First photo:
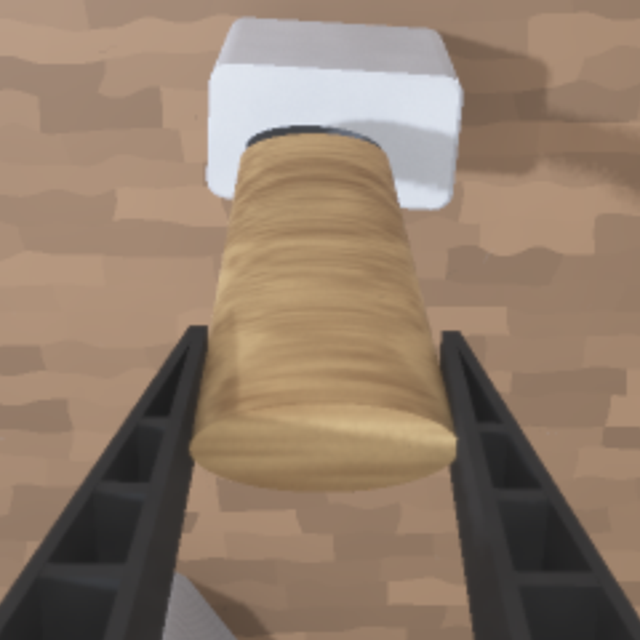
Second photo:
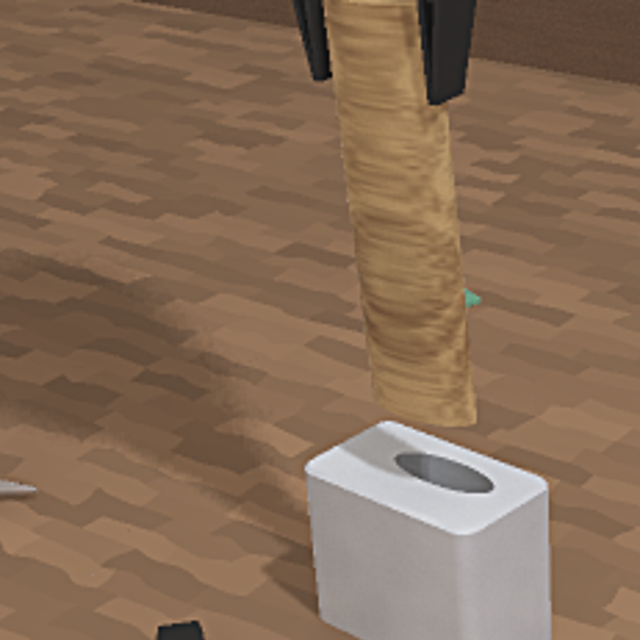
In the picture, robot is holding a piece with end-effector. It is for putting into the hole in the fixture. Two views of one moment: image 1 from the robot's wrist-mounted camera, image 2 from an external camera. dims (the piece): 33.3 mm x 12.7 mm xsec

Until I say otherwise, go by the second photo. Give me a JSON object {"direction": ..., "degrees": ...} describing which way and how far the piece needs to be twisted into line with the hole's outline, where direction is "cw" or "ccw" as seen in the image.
{"direction": "cw", "degrees": 2}

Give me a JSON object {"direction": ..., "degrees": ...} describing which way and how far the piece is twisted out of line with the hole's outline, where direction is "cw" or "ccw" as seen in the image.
{"direction": "ccw", "degrees": 2}

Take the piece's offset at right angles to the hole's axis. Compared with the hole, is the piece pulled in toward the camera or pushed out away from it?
Pulled in

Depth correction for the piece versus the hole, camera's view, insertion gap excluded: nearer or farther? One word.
farther

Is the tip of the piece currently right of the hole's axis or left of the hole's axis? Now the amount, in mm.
Left, 4 mm

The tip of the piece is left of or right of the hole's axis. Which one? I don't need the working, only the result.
Left

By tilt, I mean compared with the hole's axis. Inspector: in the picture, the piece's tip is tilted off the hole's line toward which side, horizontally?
Right

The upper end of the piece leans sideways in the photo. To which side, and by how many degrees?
Left, 2°
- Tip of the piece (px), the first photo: (314, 160)
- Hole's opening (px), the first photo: (314, 150)
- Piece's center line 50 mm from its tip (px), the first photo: (318, 257)
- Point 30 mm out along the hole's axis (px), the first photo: (311, 200)
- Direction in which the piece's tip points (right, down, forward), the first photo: [-0.03, -0.27, 0.96]
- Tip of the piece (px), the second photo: (424, 408)
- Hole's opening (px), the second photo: (443, 472)
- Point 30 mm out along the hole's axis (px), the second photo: (437, 369)
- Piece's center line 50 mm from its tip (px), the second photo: (403, 224)
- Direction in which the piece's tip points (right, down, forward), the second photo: [0.13, 0.82, 0.56]
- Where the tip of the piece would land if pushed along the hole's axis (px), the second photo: (428, 481)
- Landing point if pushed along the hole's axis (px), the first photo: (316, 128)

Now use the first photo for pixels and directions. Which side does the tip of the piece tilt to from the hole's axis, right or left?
Left

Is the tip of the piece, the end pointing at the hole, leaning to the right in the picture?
No
